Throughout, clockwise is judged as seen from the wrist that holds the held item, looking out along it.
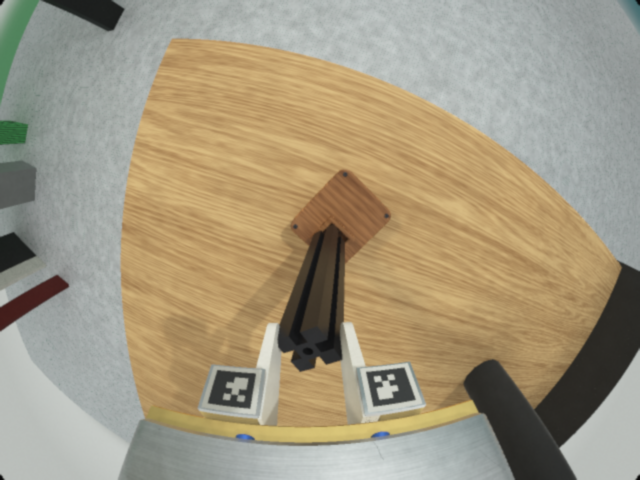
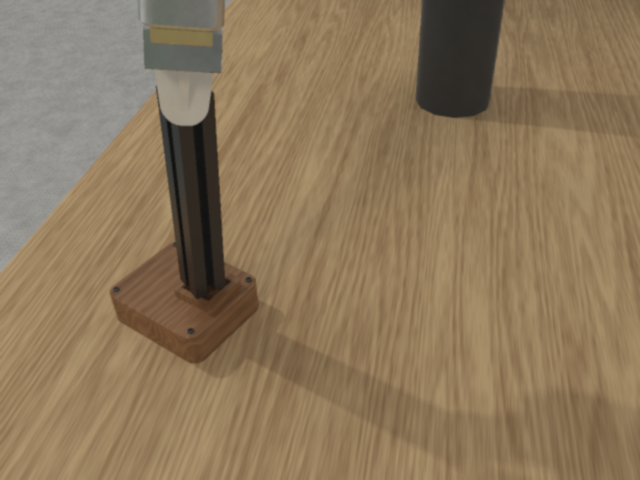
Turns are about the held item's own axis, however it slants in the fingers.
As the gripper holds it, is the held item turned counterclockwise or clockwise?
counterclockwise
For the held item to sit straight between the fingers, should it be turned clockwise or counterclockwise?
clockwise
